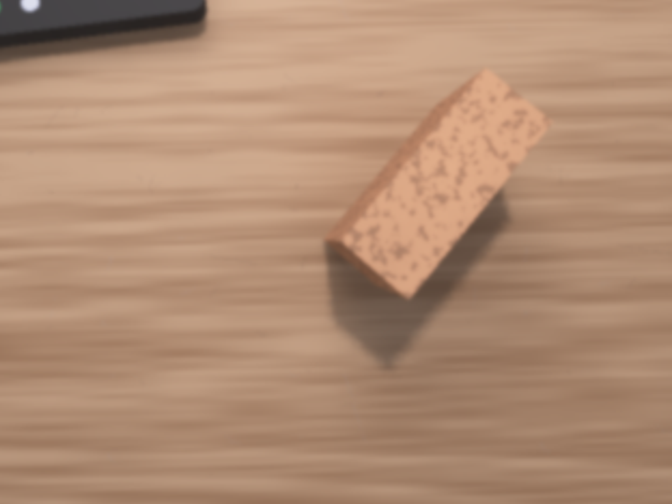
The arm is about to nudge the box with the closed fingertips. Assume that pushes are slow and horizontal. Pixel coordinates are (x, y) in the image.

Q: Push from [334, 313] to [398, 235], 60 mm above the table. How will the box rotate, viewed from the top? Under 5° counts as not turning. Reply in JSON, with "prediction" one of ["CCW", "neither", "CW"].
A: {"prediction": "neither"}
